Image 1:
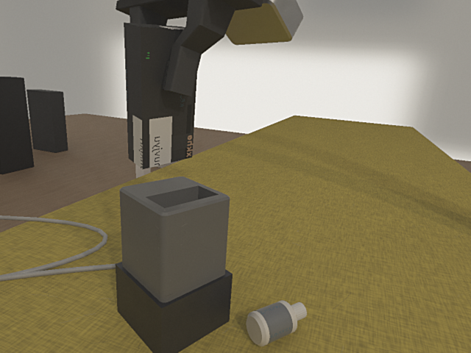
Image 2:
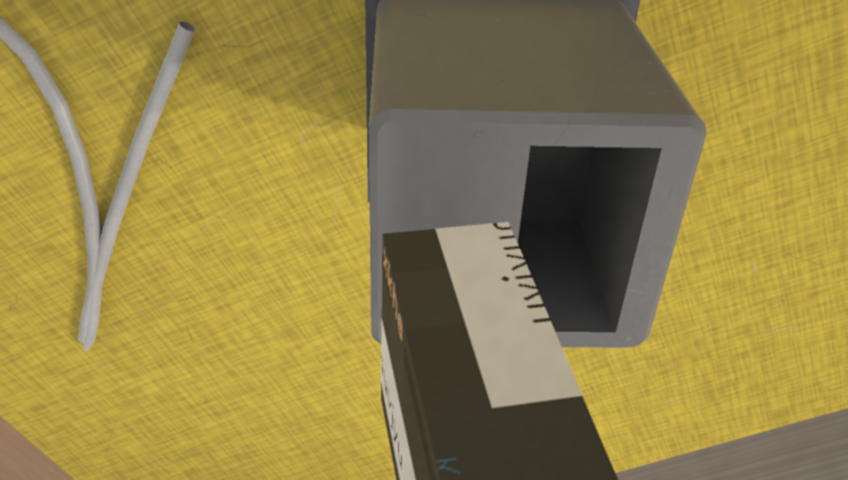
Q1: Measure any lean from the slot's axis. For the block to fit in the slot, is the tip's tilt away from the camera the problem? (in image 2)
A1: No
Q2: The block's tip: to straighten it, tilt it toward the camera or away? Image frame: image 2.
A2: Away, by 7°.
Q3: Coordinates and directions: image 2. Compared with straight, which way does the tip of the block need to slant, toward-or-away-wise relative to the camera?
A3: Away from the camera
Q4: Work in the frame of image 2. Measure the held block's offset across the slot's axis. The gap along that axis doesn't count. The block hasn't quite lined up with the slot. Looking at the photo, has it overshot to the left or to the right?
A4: It has overshot to the left.
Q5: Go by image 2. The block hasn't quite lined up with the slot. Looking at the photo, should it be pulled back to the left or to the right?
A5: It should be pulled back to the right.
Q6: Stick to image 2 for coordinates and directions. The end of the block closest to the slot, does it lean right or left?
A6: It leans left.
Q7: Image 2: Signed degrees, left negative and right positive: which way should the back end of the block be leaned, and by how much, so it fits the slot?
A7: -8°
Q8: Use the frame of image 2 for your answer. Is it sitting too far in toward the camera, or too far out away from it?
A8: Too far in toward the camera
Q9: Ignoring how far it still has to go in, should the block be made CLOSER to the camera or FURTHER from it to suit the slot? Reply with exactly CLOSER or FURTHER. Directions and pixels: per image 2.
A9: FURTHER
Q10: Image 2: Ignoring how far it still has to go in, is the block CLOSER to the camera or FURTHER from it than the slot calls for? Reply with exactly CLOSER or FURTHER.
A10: CLOSER
